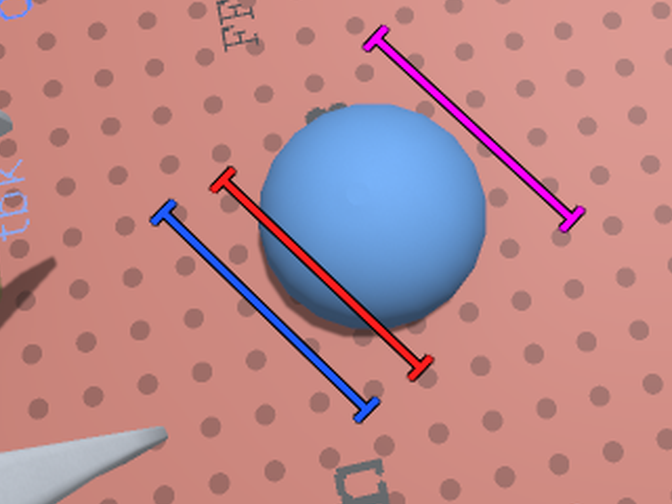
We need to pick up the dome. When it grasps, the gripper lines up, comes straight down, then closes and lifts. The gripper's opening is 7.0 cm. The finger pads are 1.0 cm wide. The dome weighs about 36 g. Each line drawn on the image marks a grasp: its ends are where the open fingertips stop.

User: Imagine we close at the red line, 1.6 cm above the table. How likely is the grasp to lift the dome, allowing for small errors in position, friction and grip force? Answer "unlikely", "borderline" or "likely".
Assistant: unlikely
